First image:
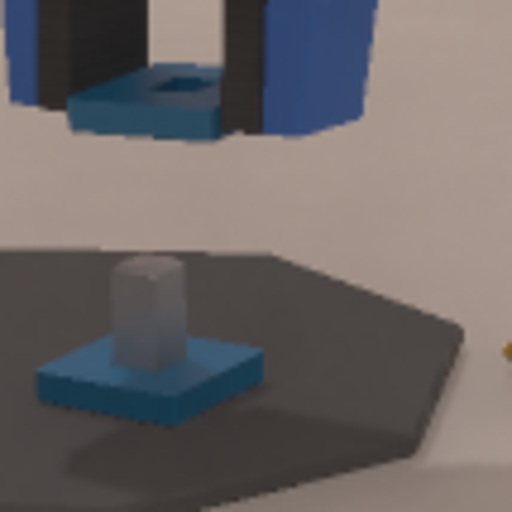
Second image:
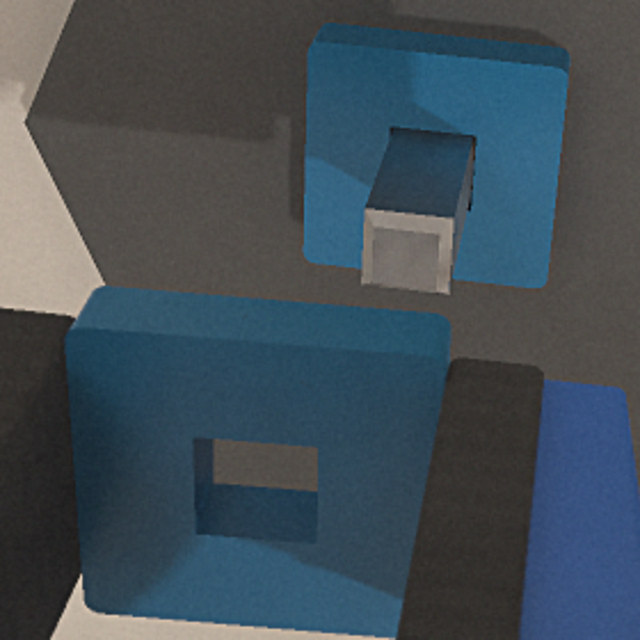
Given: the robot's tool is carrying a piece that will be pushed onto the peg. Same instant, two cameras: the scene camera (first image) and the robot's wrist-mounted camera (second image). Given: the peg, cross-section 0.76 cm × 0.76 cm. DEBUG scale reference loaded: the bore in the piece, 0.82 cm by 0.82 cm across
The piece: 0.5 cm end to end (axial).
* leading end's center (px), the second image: (271, 441)
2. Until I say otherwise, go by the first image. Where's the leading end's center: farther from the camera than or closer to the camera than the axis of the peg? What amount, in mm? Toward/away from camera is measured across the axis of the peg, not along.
closer, 1.9 mm
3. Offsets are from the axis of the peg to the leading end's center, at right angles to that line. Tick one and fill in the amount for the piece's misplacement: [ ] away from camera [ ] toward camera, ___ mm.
Toward camera, 1.9 mm
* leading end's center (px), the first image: (186, 118)
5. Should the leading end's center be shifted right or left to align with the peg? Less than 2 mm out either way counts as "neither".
left
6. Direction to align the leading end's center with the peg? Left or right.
left
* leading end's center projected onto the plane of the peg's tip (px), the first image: (188, 262)
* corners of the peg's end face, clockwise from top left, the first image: (120, 262), (142, 252), (174, 257), (152, 267)
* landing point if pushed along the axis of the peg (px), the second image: (335, 268)
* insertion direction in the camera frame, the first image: [0.07, 0.92, 0.39]
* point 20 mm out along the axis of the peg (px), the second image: (357, 424)
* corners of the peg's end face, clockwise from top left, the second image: (373, 226), (439, 234), (436, 290), (371, 282)
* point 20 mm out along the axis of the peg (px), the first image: (144, 121)
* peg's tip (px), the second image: (405, 258)
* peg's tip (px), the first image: (147, 260)
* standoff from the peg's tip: 20.7 mm
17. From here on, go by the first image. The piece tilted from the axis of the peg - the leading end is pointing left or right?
right
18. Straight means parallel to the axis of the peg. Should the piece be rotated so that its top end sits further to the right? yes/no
yes
